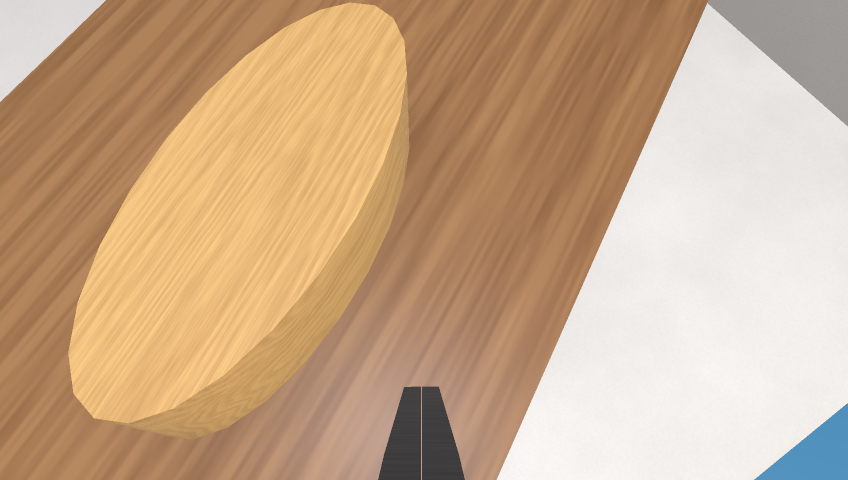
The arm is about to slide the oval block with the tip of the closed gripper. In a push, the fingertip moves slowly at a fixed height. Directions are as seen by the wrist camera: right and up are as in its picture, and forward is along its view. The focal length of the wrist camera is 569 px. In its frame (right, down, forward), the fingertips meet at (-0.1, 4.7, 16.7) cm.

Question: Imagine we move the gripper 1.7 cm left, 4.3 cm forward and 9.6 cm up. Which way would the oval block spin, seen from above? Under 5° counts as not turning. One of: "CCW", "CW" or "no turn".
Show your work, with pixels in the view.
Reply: The push goes from (421, 400) to (375, 109).
In the view, it goes mostly up.
The center of mass is at (275, 209). Projected to the push's height, it's at (276, 213).
The push's line passes right of the center of mass.
Pushing up, right of the center of mass, turns it counterclockwise.
Answer: CCW

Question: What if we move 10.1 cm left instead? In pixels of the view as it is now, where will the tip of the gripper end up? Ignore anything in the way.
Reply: (76, 400)

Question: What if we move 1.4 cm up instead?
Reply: (421, 354)

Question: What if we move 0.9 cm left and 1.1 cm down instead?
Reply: (390, 436)

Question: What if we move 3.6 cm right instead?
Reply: (544, 400)

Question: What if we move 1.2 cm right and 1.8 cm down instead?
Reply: (461, 461)
